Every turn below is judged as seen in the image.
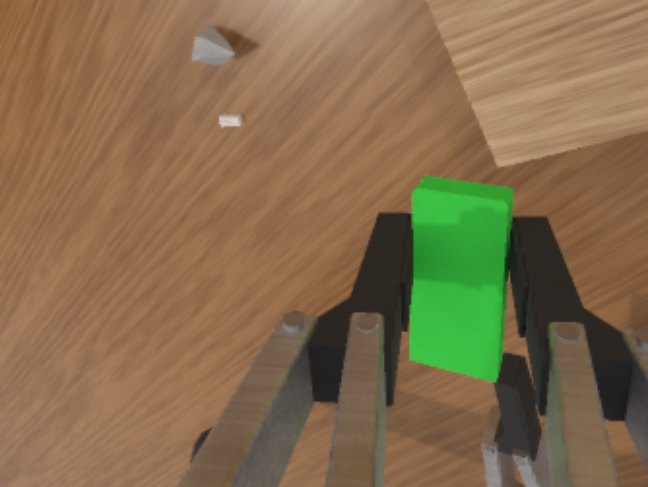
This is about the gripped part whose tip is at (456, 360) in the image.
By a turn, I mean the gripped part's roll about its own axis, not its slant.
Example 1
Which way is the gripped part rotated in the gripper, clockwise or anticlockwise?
clockwise
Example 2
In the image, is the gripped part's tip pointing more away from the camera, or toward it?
away
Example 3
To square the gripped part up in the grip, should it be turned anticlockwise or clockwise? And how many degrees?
anticlockwise, 14°
